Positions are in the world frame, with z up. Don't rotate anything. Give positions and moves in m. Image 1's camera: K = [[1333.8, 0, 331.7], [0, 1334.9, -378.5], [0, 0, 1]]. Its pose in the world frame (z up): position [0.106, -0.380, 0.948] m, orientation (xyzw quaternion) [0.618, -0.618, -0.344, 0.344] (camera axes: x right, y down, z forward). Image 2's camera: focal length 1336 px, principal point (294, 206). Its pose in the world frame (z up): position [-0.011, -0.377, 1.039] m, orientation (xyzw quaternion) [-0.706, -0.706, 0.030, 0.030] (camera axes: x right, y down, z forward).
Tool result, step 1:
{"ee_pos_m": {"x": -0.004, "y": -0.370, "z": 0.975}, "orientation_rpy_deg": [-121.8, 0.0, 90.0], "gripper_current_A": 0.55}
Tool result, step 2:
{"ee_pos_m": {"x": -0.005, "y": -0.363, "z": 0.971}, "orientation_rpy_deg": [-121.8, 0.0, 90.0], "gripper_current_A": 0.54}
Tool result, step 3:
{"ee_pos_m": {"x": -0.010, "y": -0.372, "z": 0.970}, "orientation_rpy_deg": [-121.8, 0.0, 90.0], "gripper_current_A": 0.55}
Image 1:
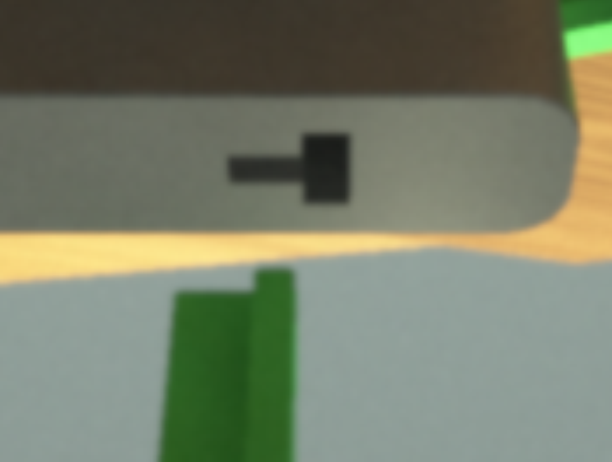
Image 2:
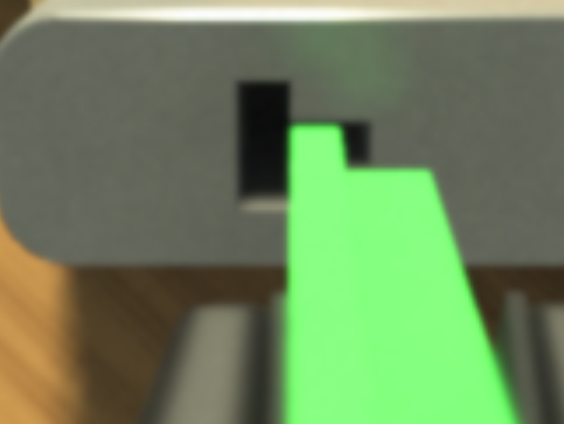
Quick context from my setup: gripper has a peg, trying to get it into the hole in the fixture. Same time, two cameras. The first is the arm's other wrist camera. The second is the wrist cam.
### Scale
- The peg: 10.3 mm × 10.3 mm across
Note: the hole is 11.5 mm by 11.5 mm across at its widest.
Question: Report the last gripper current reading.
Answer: 0.55 A
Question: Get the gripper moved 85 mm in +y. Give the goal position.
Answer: {"x": -0.010, "y": -0.287, "z": 0.970}
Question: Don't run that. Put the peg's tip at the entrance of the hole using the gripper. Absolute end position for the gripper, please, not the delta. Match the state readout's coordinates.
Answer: {"x": -0.015, "y": -0.376, "z": 0.959}
